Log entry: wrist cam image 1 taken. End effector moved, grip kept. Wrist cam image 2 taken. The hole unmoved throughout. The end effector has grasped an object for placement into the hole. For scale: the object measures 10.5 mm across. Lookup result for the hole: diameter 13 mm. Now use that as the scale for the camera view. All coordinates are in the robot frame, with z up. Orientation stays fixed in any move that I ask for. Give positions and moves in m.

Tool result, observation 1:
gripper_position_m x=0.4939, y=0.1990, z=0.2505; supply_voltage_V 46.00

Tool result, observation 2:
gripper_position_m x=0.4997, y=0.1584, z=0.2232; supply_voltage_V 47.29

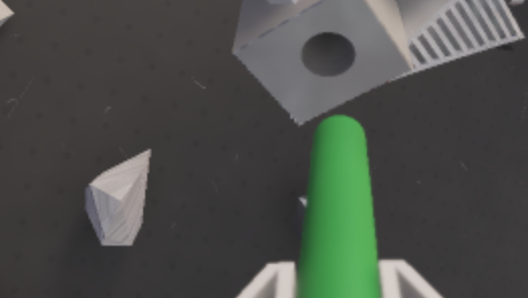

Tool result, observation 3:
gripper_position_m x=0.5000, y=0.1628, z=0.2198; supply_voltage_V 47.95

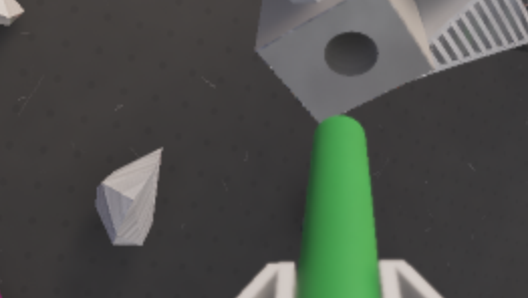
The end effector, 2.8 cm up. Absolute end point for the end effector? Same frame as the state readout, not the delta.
x=0.5000, y=0.1628, z=0.2478
